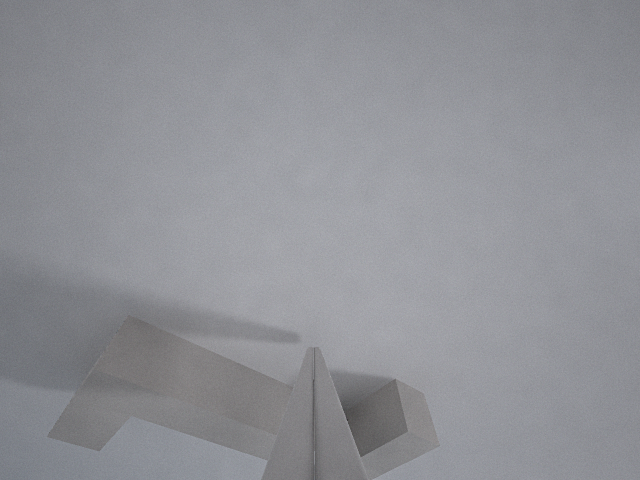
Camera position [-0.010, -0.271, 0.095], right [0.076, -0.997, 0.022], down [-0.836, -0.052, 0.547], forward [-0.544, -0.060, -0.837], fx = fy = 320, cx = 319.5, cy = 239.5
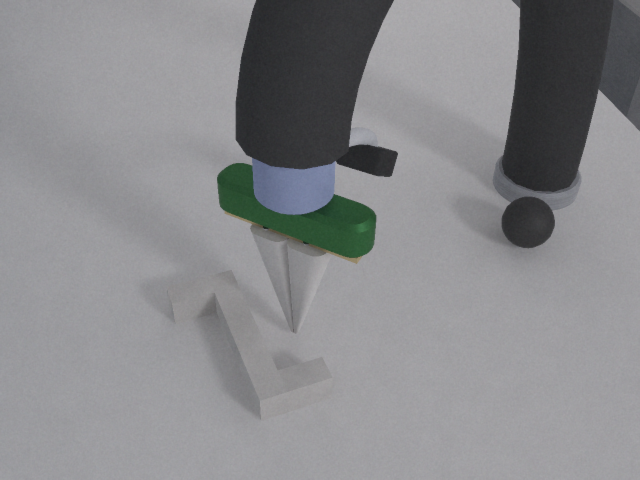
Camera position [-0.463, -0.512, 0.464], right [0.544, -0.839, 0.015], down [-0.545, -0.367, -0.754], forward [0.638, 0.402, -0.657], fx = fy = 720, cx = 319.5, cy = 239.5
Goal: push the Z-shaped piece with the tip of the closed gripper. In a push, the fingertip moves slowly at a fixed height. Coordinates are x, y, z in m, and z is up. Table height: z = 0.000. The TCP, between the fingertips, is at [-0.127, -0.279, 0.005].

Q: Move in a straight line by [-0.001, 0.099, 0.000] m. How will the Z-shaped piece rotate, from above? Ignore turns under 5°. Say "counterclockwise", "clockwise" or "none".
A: counterclockwise

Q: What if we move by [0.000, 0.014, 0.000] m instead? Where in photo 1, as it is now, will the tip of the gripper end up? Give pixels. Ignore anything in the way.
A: [280, 350]
